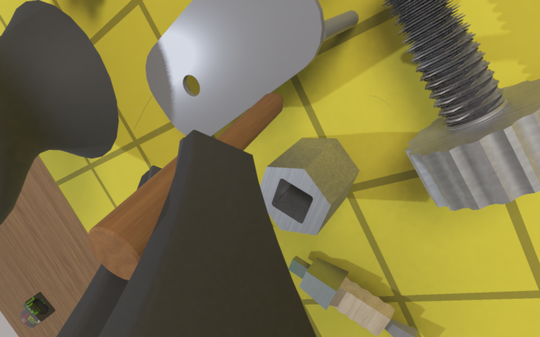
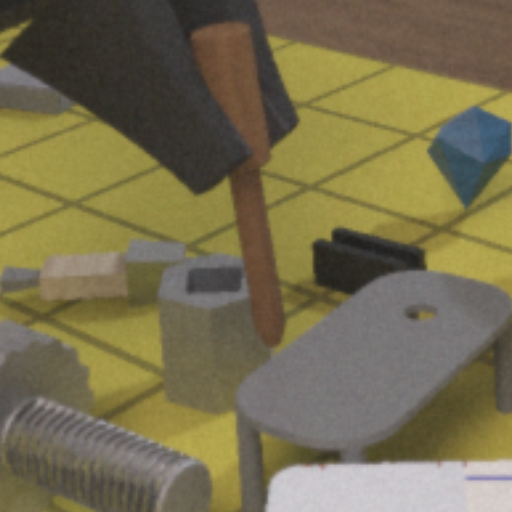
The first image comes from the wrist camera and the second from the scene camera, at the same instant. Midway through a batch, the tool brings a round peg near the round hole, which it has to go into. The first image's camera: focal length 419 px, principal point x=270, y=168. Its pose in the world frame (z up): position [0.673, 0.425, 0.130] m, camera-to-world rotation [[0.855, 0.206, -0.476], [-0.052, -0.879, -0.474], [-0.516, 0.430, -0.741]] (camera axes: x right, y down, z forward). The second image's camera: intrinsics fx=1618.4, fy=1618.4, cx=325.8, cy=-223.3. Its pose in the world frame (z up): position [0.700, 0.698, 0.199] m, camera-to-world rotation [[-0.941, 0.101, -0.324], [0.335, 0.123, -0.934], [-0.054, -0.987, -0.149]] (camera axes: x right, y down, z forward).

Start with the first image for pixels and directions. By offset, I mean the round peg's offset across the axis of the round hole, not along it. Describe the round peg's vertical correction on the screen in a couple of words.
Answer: Move it up

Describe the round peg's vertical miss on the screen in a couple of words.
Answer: Too far down

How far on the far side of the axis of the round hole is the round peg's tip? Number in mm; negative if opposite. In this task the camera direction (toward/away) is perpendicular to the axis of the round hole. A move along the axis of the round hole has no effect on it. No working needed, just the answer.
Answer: -30.5

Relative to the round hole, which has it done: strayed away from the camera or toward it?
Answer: toward

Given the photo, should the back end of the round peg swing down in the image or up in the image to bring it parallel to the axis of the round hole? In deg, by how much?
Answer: 7° up
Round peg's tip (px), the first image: x=278, y=98
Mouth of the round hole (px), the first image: x=191, y=85
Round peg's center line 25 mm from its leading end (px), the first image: x=236, y=138
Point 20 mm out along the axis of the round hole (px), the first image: x=148, y=104
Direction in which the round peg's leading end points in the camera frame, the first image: [0.44, -0.53, 0.73]
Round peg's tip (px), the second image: x=273, y=343
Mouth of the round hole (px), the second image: x=420, y=312
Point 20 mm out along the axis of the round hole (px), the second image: x=416, y=226
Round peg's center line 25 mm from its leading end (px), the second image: x=254, y=232
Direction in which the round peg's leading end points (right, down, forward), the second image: [0.16, 0.98, 0.08]
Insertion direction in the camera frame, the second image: [0.05, 0.99, 0.15]
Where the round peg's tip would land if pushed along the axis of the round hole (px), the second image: x=273, y=345
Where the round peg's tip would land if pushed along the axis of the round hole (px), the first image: x=278, y=98
